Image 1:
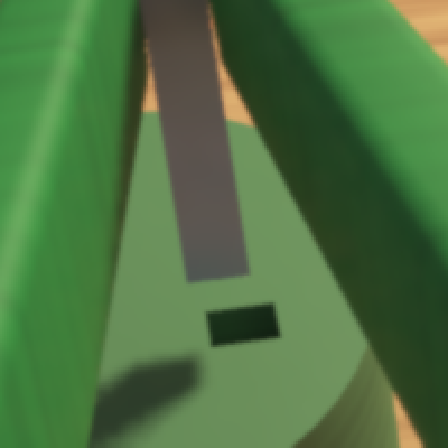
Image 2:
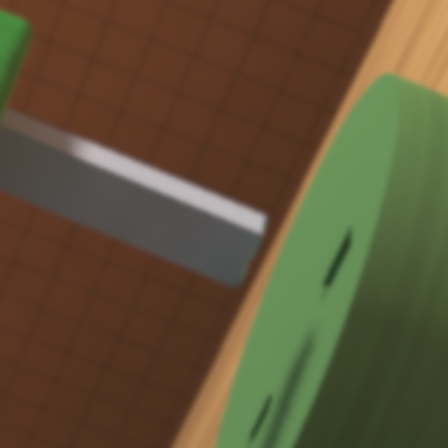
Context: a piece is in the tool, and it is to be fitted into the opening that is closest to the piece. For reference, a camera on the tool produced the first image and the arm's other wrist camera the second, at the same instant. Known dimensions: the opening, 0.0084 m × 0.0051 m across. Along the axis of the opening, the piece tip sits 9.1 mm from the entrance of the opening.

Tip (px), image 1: (216,268)
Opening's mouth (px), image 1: (242,324)
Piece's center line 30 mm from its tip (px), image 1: (179,39)
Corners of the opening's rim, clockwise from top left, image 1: (205,311), (274,302), (281,338), (210,347)
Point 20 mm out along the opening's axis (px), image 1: (218,183)
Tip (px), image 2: (252,252)
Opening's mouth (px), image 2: (336,265)
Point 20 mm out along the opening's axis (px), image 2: (167,200)
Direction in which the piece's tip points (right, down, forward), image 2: [0.92, 0.39, 0.07]
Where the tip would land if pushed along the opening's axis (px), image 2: (329,282)
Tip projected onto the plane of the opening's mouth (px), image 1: (227,331)
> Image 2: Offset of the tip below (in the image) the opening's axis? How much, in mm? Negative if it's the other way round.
2.0
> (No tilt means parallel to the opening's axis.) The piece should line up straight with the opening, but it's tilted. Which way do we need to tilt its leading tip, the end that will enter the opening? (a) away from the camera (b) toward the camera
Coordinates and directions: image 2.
a
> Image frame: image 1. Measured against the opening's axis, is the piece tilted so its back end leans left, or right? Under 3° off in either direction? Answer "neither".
neither
